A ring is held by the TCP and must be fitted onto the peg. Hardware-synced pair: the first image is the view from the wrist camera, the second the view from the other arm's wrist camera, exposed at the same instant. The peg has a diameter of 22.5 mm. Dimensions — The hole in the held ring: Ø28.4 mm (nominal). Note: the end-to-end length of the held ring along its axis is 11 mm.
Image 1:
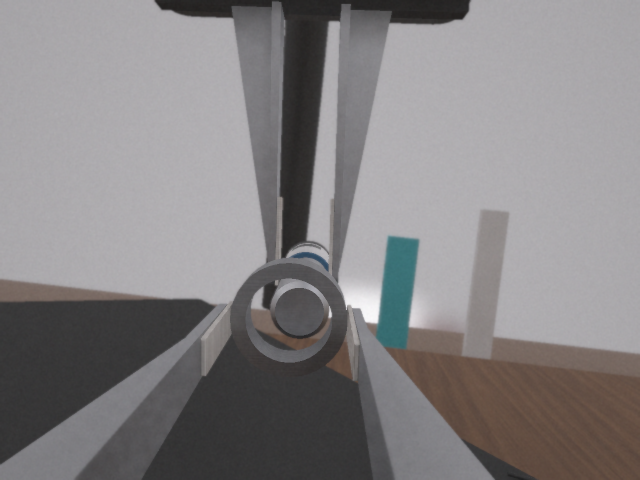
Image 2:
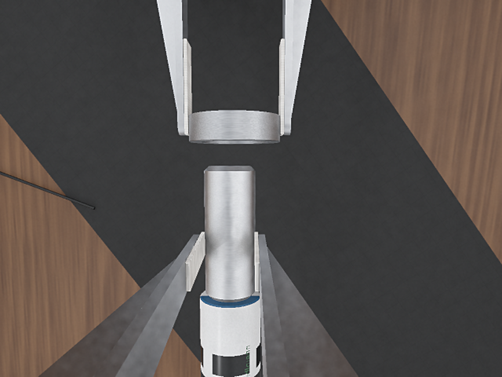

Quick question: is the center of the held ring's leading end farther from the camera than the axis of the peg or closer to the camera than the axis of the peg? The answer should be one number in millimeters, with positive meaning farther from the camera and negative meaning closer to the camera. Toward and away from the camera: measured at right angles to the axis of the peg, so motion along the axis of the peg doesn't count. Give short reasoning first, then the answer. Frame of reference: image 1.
Image 1: leading end at (291, 311), peg at (299, 311)
Image 2: leading end at (234, 142), peg at (229, 166)
Let g be the gap along the axis, d the offset away from image 1's camera, and s the offset to the right in image 1
s ≈ -2.9 mm
In image 1 it looks 0.5 mm out along the axis: 0.28 g + 0.96 d + 0.03 s = 0.5
In image 2 it looks 10.1 mm out along the axis: 1.0 g + 0.02 d = 10.1
Solving: g = 10.1 mm, d = -2.3 mm
Final answer: -2.3
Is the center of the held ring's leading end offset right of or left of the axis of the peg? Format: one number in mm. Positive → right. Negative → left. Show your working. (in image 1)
Leading end at (291, 311), peg at (299, 311)
Gap along the axis ≈ 10.2 mm
Pushed straight on, it lands at (293, 304)
Its miss has a component of 7.8 px left
Scale that way ≈ 2.68 px/mm
Offset = 7.8 / 2.68 = 2.9 mm
Final answer: -2.9
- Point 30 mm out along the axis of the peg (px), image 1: (294, 339)
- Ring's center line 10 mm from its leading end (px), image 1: (289, 320)
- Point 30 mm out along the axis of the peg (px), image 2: (229, 96)
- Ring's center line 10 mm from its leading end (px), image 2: (234, 118)
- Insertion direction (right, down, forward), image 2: [0.00, 1.00, 0.09]
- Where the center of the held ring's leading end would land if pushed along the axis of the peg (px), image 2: (234, 166)
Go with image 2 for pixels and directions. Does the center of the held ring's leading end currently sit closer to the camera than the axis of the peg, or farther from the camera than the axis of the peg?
Closer
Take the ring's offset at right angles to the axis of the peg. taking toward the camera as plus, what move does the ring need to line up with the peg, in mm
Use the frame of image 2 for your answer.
-3.1 mm
